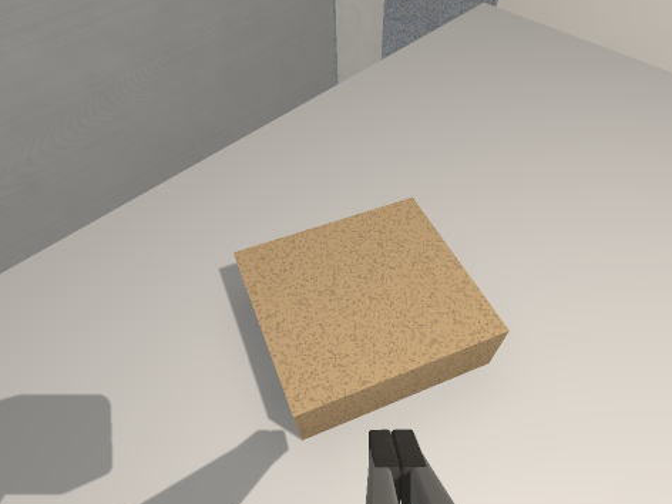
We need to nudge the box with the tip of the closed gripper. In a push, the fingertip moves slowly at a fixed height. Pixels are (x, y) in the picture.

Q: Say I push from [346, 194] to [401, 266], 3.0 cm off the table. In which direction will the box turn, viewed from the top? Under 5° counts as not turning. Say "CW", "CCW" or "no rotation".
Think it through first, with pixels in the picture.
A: In the picture, it goes mostly down.
The center of mass is at [362, 308]. Projected to the push's height, it's at [362, 299].
The push's line passes right of the center of mass.
Pushing down, right of the center of mass, turns it clockwise.
Answer: CW
